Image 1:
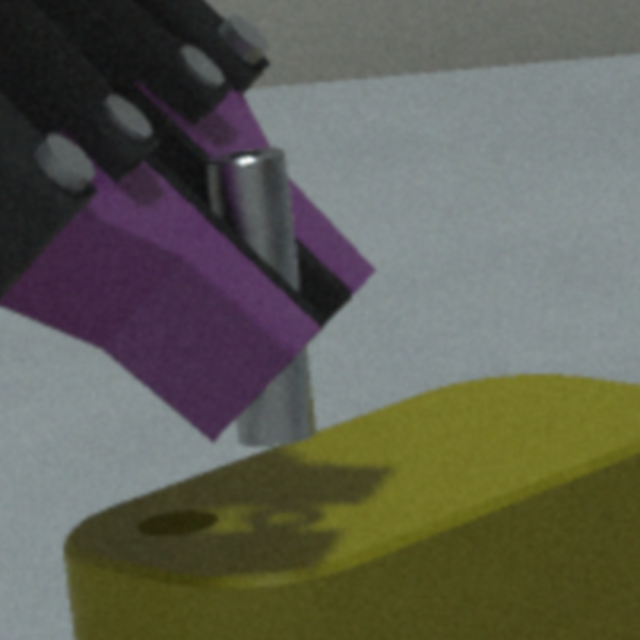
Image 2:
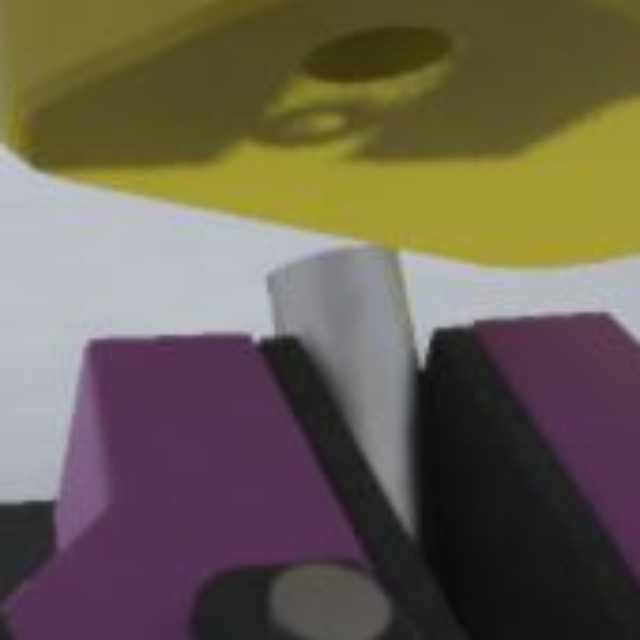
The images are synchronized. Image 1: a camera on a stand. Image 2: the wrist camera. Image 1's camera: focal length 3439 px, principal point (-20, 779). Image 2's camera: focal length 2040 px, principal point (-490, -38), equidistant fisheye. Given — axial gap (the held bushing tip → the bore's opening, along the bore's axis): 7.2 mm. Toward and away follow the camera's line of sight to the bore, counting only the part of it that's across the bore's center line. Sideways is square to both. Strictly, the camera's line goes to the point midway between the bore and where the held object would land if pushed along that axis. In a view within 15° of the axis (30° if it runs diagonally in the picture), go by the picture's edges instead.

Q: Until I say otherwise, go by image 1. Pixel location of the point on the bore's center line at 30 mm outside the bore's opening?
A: (137, 176)
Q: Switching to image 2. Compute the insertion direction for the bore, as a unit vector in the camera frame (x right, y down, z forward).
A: [0.00, -0.91, 0.40]
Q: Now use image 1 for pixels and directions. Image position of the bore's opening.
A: (177, 523)
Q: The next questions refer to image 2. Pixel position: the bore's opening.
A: (376, 55)
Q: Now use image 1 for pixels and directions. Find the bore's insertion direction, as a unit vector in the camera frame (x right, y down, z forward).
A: [0.13, 0.93, 0.35]
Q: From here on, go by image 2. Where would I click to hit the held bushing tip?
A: (332, 267)
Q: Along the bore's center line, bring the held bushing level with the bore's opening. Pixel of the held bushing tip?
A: (313, 126)
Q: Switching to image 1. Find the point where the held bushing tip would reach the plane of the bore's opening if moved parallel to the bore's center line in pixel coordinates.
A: (285, 518)
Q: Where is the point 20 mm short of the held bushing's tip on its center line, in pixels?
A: (250, 200)
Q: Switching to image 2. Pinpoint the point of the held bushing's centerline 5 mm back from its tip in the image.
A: (350, 367)
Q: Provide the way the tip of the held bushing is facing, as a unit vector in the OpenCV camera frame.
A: [-0.05, -0.90, 0.43]
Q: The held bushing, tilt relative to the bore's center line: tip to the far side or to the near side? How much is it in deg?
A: 0°
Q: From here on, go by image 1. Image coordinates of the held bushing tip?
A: (277, 437)
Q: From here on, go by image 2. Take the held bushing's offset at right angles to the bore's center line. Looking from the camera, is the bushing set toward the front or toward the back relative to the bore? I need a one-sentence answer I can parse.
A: It is set toward the back.
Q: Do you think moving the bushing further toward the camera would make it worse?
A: No
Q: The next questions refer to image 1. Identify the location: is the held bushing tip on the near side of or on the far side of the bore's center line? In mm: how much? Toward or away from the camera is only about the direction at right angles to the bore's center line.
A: near side, 2.3 mm
